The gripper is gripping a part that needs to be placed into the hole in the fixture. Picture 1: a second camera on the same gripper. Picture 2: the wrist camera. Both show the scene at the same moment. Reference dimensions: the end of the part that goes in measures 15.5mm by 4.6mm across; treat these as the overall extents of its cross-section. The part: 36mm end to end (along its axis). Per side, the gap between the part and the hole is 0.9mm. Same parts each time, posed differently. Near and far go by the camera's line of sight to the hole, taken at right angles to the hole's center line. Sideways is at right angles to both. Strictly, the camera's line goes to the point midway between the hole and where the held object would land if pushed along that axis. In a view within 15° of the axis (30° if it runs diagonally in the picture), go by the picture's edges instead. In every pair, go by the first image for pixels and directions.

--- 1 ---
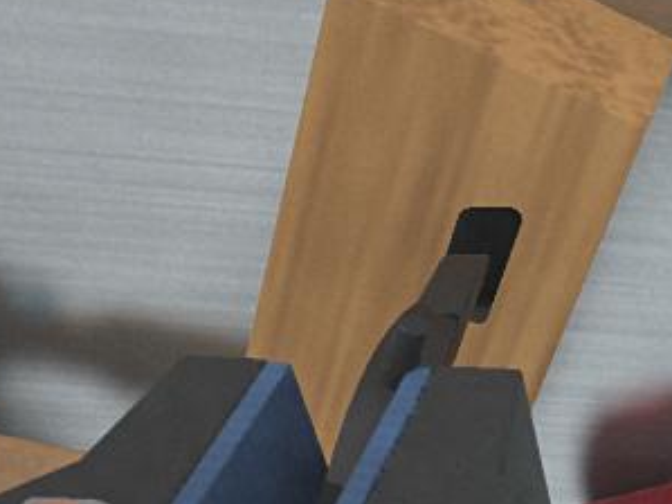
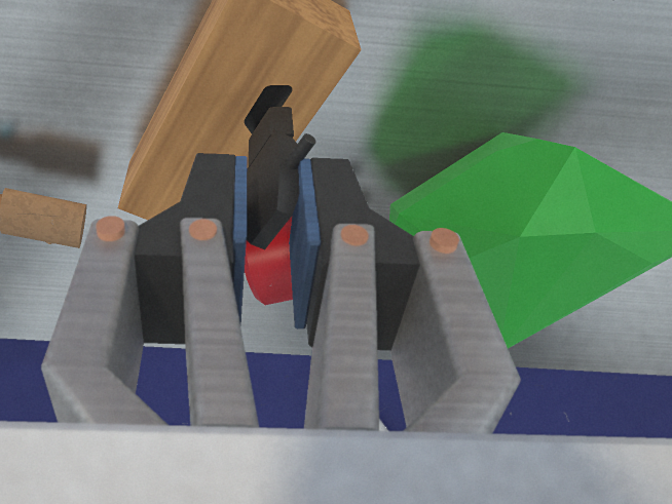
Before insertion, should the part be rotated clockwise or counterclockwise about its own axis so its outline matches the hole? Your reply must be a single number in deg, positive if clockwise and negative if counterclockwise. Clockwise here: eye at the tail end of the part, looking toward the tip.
0

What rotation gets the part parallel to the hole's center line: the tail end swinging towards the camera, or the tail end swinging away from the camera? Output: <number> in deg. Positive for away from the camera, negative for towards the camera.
0

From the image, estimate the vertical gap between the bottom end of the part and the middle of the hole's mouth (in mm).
9

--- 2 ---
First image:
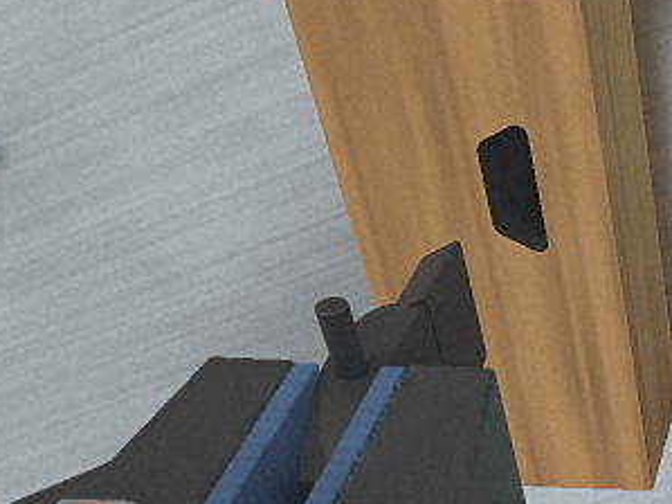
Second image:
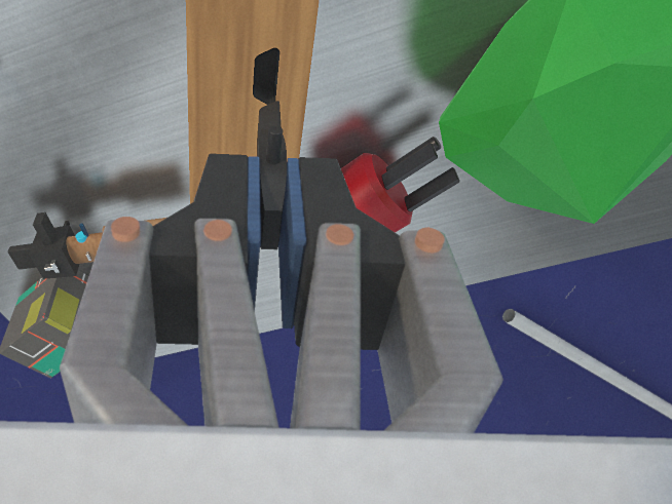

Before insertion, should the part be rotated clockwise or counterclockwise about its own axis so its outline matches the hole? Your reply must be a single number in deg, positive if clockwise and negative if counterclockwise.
0

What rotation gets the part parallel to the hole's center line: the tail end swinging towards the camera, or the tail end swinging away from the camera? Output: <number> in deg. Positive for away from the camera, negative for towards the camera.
0

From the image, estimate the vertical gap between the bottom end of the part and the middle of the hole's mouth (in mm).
24

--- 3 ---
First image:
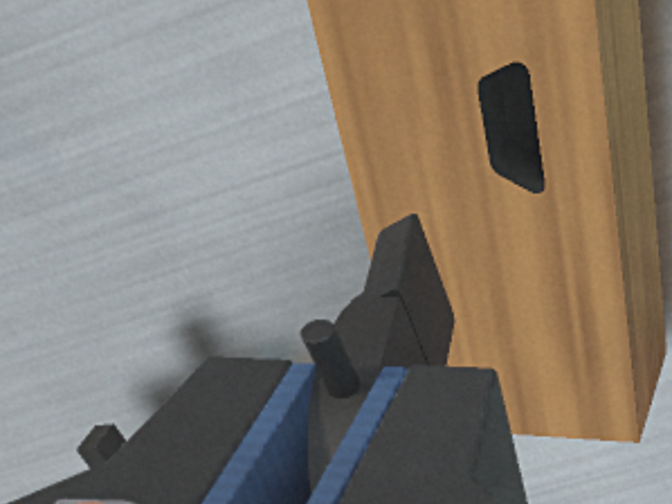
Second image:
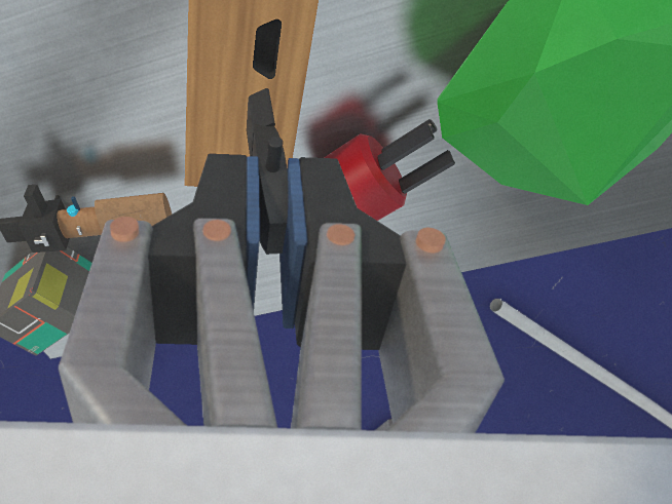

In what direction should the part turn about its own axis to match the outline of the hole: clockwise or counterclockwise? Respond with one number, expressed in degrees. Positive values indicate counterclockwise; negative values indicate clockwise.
-3

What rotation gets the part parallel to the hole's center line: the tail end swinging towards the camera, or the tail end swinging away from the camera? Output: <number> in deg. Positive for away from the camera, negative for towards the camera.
-5

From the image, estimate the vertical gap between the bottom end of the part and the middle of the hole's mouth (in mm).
29

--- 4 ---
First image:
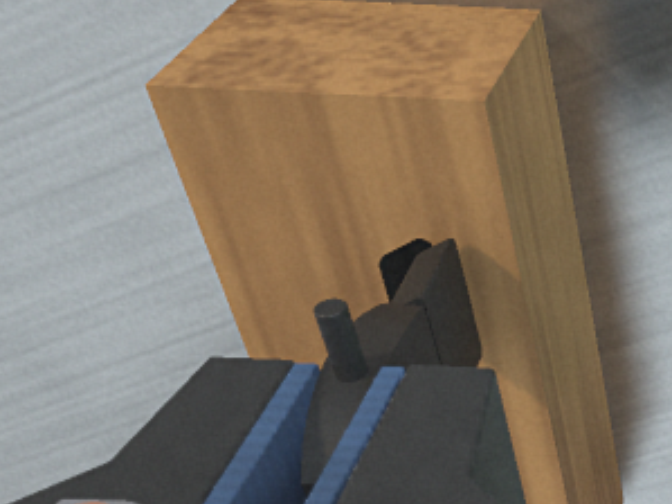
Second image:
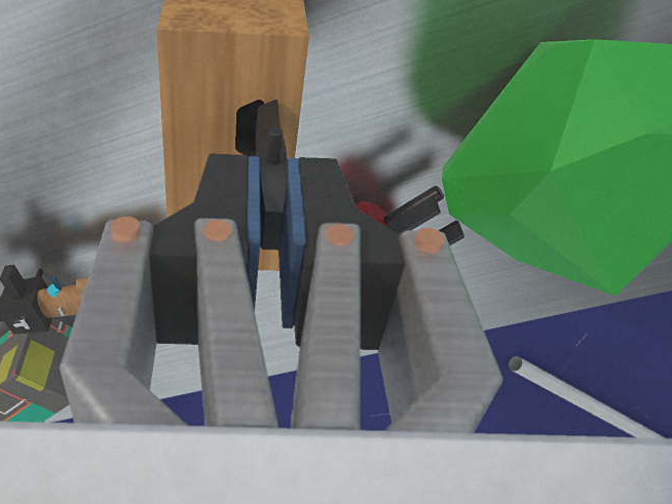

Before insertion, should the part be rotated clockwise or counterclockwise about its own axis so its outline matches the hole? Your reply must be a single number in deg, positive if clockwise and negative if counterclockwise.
0

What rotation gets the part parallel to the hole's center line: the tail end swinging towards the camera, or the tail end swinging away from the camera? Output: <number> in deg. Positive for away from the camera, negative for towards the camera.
0

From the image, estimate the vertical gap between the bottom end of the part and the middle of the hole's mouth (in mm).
1
